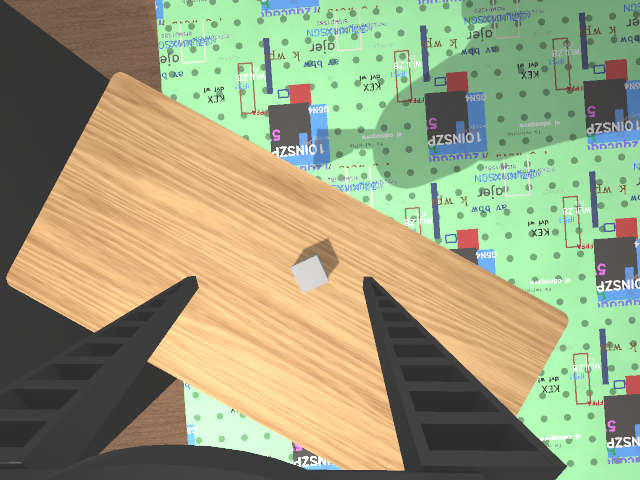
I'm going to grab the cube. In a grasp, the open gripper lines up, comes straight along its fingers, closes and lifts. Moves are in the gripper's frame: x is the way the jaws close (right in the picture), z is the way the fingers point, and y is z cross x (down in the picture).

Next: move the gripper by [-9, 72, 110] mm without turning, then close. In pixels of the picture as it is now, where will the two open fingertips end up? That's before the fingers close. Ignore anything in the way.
[254, 276] and [333, 276]

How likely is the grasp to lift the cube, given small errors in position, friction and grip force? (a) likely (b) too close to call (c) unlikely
a

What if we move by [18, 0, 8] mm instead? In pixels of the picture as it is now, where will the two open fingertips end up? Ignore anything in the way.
[239, 273] and [396, 273]

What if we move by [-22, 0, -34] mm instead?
[94, 336] and [318, 337]

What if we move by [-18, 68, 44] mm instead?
[220, 321] and [324, 321]
